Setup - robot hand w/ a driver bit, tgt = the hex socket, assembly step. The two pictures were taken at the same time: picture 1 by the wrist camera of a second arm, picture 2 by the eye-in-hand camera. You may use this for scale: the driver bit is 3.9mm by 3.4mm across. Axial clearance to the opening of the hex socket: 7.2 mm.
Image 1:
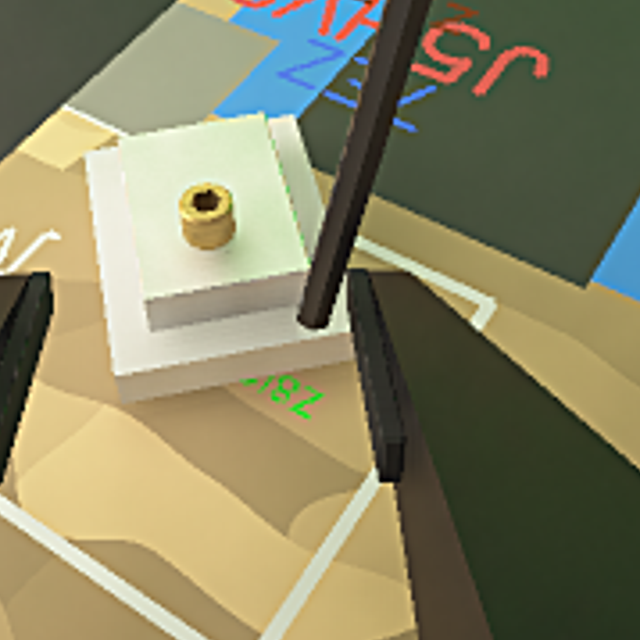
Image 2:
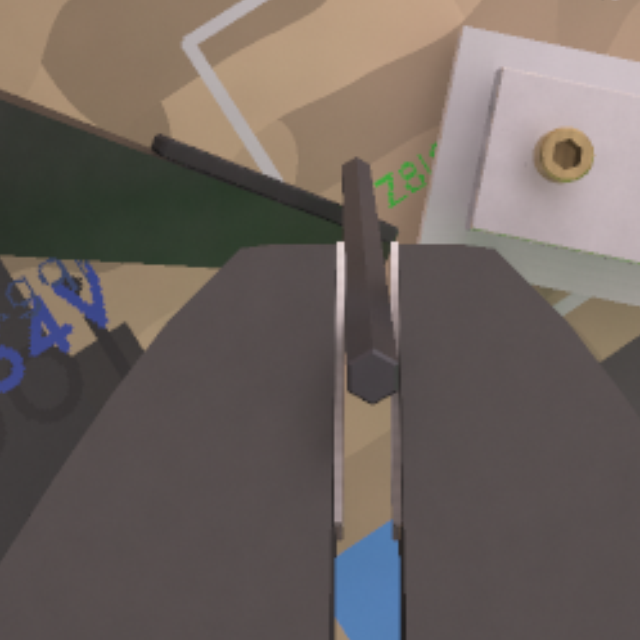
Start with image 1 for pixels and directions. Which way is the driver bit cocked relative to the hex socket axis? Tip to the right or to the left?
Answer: left
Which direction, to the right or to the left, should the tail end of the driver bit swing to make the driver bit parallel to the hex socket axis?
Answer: left
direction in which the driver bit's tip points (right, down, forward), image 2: [-0.02, -0.12, 0.99]
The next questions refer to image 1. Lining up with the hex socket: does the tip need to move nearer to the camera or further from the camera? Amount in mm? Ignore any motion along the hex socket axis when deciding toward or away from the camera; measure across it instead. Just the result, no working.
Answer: further, 25 mm
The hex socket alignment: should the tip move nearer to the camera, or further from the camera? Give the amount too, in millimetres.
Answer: further, 25 mm
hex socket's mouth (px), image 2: (567, 154)
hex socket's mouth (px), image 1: (205, 201)
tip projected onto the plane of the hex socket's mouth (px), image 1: (312, 355)
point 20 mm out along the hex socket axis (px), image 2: (598, 145)
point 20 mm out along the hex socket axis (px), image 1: (191, 86)
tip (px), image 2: (356, 172)
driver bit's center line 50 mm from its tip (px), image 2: (364, 277)
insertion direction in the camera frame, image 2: [-0.03, 0.10, 0.99]
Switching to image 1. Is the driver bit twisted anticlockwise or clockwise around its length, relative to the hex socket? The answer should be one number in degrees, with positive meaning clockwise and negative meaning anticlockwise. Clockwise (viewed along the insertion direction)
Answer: -12
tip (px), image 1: (312, 319)
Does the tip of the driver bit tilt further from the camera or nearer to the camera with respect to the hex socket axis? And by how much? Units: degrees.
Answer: nearer, 4°
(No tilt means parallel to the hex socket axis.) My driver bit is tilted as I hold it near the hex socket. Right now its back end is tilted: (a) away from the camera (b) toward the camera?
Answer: a
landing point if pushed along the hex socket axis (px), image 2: (354, 174)
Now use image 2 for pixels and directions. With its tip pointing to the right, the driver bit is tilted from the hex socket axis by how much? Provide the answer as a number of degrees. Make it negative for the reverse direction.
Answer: 0
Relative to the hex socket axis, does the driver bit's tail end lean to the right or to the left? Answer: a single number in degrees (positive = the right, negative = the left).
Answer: 0
